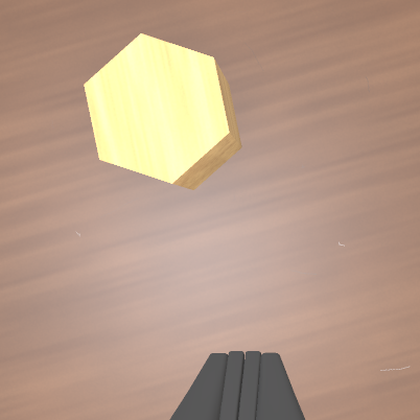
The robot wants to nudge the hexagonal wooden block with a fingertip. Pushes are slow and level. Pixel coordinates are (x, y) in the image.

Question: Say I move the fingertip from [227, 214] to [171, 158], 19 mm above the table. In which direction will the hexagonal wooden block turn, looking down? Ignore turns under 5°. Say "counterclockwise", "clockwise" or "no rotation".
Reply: clockwise
